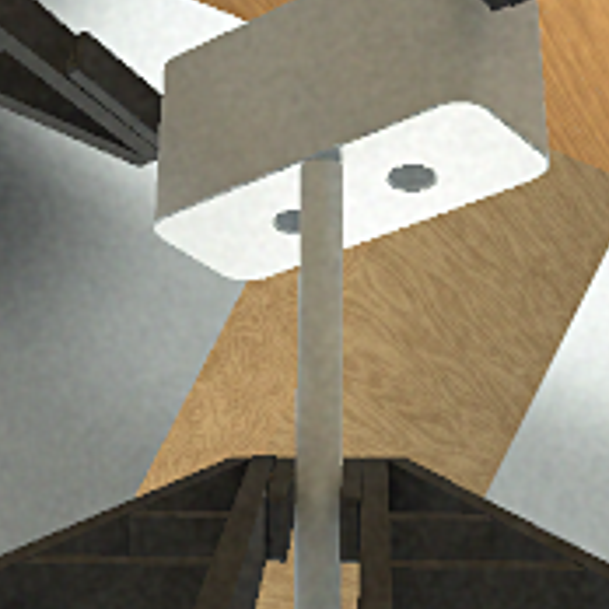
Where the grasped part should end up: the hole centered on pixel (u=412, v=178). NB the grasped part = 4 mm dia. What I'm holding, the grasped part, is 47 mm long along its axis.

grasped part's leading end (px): [321, 168]
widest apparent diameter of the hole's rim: 47 px
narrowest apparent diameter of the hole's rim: 24 px
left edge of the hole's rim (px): [388, 178]
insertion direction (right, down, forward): [0.02, -0.86, 0.51]
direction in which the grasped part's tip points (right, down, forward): [0.02, -0.91, 0.42]
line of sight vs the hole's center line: 58°
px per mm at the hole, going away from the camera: 5.7
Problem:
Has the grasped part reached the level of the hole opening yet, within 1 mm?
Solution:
yes
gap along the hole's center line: 0 mm
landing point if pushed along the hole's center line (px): [321, 164]
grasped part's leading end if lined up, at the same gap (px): [412, 182]
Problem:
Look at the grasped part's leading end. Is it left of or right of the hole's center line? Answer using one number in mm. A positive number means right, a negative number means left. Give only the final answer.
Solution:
-8
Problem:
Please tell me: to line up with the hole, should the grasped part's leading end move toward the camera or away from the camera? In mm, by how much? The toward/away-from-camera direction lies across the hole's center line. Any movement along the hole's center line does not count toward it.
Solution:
3 mm away
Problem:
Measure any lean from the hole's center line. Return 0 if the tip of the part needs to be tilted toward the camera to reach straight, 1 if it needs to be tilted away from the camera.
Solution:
1
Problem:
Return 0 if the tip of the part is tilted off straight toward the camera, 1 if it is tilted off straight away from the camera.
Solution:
0
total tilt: 6°
